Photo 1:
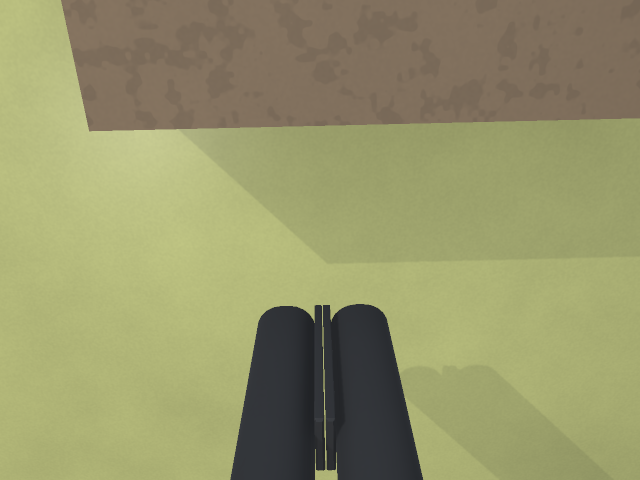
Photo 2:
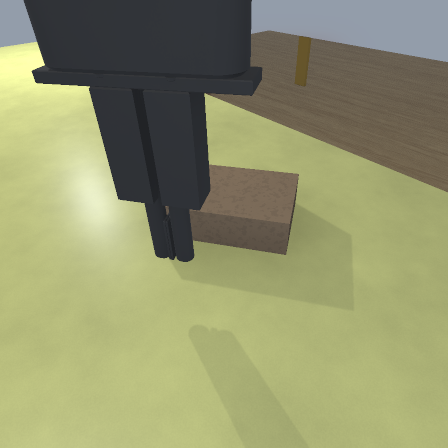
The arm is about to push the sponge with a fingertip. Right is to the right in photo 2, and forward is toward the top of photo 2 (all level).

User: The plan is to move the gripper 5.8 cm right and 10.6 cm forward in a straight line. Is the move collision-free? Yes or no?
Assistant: No
